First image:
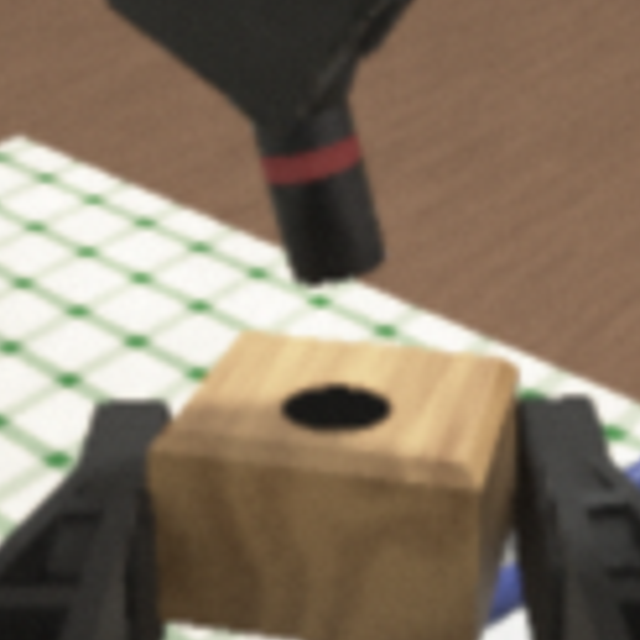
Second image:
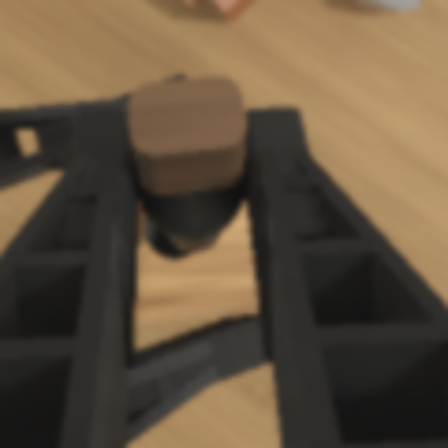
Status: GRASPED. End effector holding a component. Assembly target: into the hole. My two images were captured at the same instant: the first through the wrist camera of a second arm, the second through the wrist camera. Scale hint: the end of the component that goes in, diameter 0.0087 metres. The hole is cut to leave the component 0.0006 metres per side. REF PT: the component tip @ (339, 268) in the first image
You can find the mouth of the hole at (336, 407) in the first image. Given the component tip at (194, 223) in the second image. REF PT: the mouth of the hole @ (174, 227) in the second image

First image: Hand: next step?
Swing the component's rear end 14° right and 2° towards the camera, pivoting on its tip. Shift the component 0.3 cm towards the camera. Then push it straight in.
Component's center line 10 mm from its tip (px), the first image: (311, 159)
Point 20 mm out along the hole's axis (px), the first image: (337, 187)
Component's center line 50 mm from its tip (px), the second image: (187, 116)
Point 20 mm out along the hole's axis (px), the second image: (176, 230)
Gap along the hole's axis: 1.2 cm
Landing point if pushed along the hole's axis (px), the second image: (192, 222)
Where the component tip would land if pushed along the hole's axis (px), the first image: (339, 393)

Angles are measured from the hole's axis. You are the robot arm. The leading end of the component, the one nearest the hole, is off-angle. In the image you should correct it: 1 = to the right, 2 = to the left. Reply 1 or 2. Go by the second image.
2
